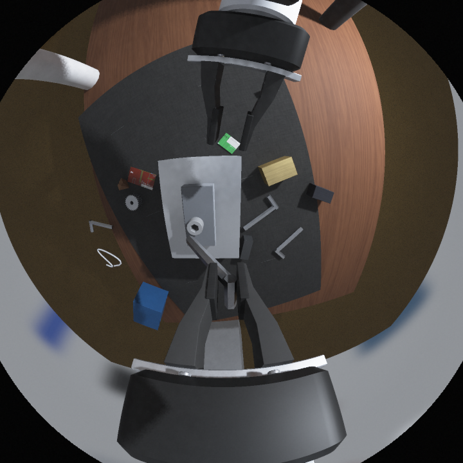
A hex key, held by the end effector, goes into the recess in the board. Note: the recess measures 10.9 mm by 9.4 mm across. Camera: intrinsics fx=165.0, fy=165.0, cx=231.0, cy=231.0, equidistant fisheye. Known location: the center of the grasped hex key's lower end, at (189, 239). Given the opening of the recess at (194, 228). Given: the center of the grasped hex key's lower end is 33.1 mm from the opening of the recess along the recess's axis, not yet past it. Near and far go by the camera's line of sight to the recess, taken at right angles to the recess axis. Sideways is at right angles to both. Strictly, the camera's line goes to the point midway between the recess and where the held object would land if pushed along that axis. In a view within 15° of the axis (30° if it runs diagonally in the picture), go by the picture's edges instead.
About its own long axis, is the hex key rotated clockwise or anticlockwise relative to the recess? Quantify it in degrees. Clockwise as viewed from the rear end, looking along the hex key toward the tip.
Unclear from this view: probably between 18° clockwise and 15° anticlockwise. A closer look or another angle would help.
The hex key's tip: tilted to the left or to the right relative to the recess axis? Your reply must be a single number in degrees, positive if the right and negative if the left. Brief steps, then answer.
Tip at (189, 239)
50 mm back along its center line: (212, 264)
If it were straight, that would be at (178, 269)
The difference has a component of 30.5 px to the right
At about 1.21 px/mm, that's 30.5 / 1.21 = 25.2 mm
Its rear end leans asin(25.2 / 50) = 30° that way, so its tip points to the left
Answer: -30
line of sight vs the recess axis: 28°
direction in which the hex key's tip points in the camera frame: [-0.57, -0.38, 0.72]
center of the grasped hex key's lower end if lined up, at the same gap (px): (189, 241)
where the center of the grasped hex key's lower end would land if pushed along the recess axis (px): (194, 226)
